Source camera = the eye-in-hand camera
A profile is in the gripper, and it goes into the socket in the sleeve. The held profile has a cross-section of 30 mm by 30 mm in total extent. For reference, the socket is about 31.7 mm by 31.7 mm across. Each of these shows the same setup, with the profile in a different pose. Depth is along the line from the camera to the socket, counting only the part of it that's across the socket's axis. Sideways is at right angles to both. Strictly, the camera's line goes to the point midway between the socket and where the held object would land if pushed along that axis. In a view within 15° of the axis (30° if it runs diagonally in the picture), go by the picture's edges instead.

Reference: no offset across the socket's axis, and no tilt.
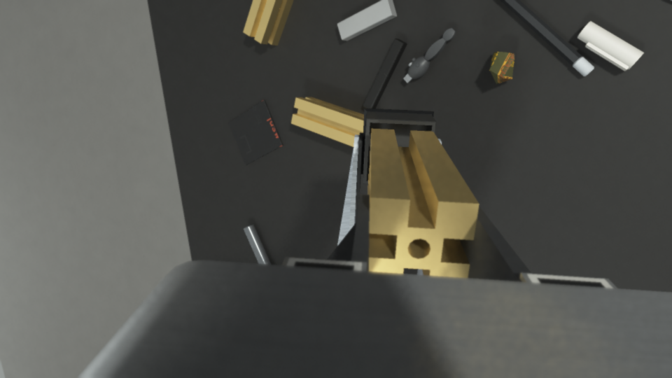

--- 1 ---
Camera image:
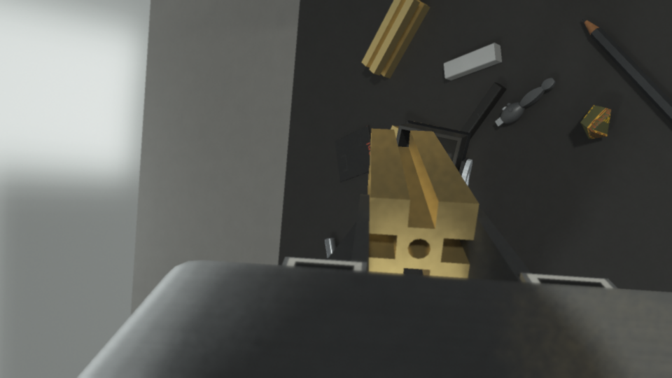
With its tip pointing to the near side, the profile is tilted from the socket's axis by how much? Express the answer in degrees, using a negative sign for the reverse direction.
-14
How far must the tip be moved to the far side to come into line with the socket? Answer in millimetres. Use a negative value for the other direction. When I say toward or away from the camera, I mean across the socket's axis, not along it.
-2
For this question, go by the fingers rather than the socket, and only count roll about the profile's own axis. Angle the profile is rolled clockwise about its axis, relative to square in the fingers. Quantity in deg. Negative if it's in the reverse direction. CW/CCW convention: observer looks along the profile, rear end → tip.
0
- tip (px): (399,159)
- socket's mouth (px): (422,162)
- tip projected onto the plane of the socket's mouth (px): (414,153)
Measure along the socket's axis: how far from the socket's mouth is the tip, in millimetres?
Unclear from nearly end-on: about 10 to 36 mm. A look from the side would help.

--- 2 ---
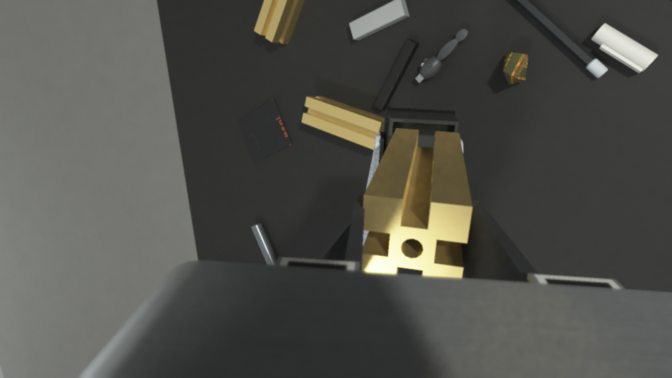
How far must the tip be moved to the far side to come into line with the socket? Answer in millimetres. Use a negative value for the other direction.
0
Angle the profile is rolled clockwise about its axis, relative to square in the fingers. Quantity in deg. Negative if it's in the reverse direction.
0
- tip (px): (424,160)
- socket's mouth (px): (420,153)
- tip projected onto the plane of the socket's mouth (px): (421,152)
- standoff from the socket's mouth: 14 mm

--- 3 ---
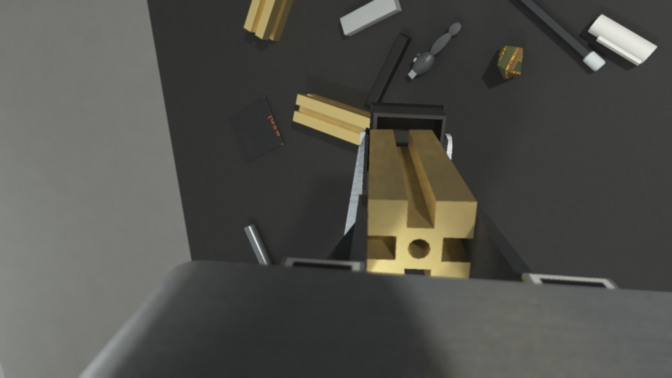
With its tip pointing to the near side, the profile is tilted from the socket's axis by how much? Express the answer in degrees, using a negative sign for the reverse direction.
0
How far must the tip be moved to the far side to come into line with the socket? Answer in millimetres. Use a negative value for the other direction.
-3
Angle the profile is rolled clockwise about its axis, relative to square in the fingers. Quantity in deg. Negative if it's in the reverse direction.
-2
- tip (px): (399,159)
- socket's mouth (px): (407,149)
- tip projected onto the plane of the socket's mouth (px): (399,158)
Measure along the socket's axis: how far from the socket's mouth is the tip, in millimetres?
Unclear from nearly end-on: about 0 to 8 mm. A look from the side would help.

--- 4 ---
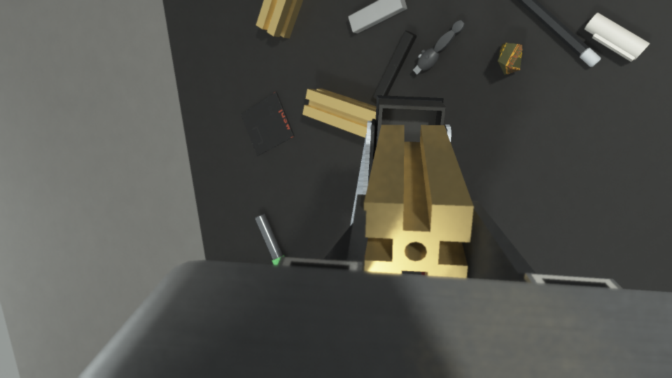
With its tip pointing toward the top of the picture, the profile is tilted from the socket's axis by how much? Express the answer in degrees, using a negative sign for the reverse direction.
2
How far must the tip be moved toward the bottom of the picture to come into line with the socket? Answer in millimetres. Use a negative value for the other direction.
-2
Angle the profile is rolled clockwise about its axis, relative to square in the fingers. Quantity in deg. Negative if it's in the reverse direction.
-3
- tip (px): (411,154)
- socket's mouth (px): (409,138)
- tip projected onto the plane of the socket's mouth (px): (408,142)
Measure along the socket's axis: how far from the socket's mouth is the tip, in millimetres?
Unclear from nearly end-on: about 6 to 31 mm. A look from the side would help.

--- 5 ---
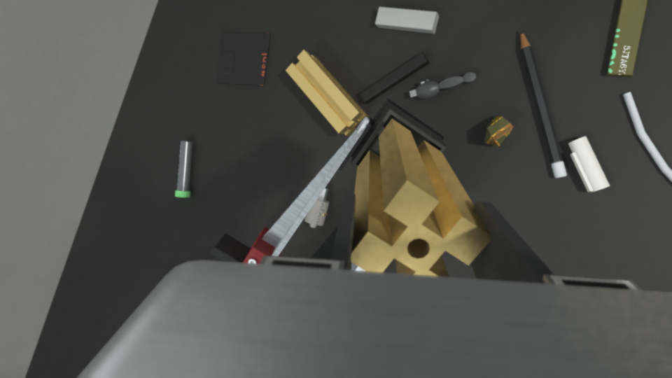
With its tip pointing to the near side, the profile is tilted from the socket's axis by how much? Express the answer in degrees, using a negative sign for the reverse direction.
0
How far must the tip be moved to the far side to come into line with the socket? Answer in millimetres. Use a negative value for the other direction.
1
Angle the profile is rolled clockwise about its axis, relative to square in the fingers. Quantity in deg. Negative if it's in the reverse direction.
31
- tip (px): (398,159)
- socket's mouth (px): (398,156)
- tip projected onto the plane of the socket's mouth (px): (397,155)
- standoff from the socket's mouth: 9 mm

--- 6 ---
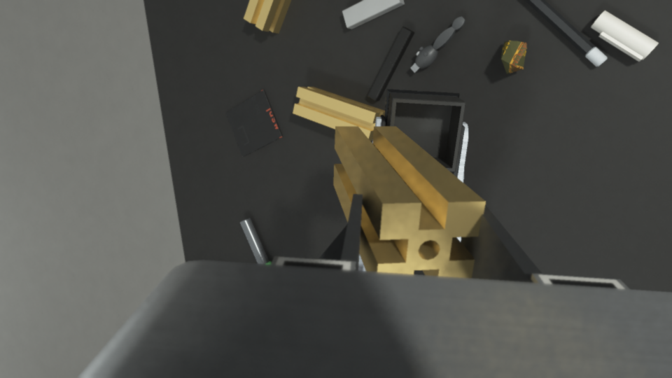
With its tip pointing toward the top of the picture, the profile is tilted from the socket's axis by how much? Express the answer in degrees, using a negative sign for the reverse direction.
2
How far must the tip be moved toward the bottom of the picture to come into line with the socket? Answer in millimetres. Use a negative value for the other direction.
-9
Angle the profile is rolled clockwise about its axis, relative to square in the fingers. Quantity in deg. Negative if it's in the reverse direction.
0
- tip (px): (364,155)
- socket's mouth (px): (424,136)
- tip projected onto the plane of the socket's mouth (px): (364,152)
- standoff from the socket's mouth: 6 mm

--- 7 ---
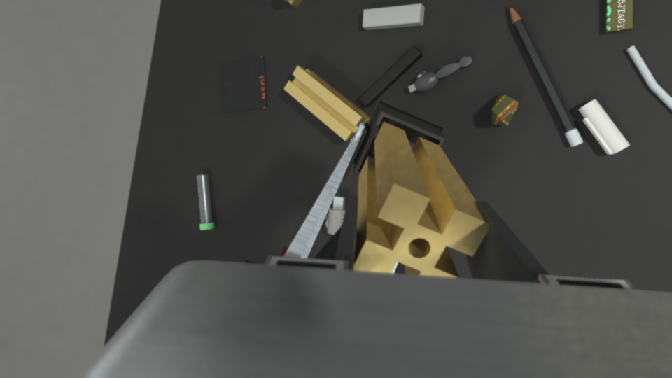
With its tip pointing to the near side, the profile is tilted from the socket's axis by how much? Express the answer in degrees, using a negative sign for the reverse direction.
0
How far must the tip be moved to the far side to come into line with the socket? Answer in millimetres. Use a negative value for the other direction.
0
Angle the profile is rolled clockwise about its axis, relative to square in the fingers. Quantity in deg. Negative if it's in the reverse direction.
21
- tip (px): (398,160)
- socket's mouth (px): (398,156)
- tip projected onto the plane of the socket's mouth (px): (397,156)
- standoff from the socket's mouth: 8 mm
